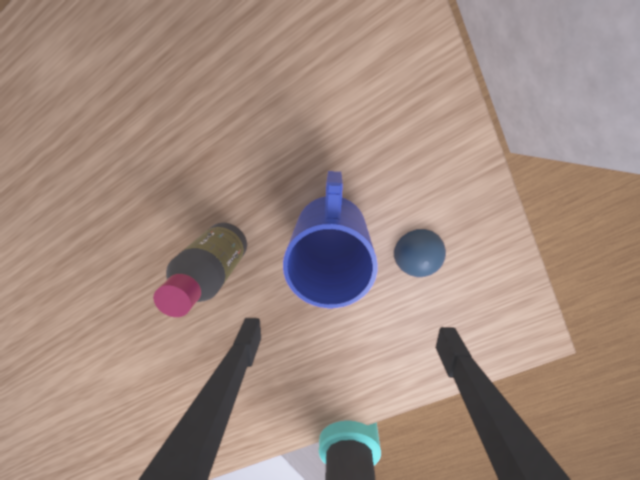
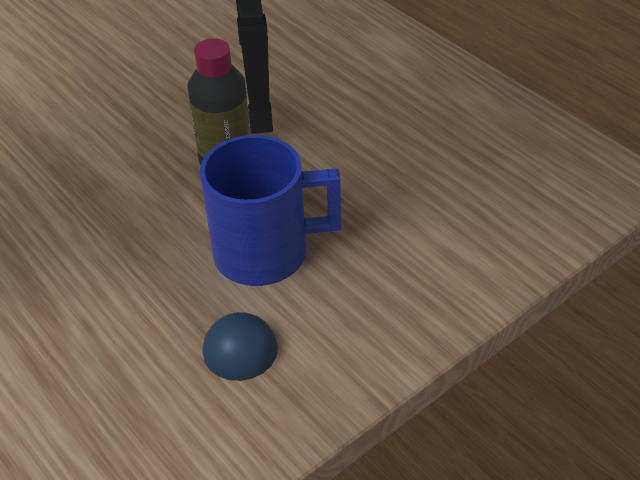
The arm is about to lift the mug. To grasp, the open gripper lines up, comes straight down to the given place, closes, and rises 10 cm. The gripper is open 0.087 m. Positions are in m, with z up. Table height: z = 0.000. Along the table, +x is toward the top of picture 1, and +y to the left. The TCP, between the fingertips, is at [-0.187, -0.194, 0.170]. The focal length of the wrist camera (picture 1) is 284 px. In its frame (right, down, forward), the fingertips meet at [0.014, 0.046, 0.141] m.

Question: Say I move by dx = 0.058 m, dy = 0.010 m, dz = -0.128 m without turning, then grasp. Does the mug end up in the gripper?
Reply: Yes
